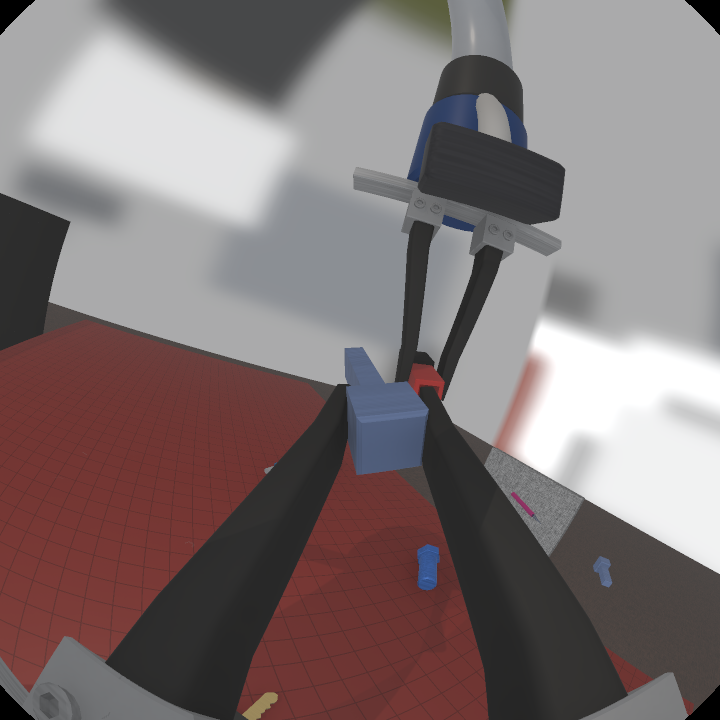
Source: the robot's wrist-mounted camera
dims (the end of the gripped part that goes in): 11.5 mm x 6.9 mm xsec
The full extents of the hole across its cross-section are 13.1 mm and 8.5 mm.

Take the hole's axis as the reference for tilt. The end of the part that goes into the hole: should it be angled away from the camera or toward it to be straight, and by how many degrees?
Away from the camera, 9°

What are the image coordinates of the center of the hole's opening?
[426, 400]

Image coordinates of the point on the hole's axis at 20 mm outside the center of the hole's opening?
[436, 420]

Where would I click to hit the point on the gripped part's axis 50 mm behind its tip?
[387, 434]

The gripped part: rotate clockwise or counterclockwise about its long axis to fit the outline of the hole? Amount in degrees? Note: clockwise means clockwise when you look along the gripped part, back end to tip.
clockwise, 7°

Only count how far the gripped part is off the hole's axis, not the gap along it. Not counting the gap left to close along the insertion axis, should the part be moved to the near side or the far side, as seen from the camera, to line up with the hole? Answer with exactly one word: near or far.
far

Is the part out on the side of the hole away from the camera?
No

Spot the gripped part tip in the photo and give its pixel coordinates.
[353, 361]

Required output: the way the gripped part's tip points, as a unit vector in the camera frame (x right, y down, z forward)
[-0.18, -0.34, 0.92]

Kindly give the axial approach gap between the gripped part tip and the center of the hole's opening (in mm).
3.3 mm

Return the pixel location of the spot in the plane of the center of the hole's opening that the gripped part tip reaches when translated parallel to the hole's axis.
[353, 359]
